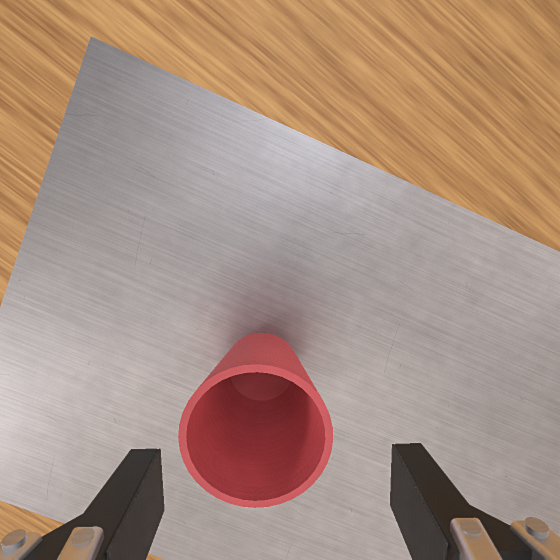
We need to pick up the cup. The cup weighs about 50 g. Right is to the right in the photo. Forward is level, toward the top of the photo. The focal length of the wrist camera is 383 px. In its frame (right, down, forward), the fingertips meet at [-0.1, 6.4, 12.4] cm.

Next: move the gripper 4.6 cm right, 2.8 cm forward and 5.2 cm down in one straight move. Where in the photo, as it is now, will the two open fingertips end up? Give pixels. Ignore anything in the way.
[295, 344] and [459, 342]

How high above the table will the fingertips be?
7.2 cm

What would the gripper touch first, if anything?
The cup

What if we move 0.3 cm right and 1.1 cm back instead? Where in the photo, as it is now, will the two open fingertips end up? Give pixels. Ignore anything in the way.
[173, 509] and [397, 504]

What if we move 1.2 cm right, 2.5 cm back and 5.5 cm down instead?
[224, 449] and [379, 445]
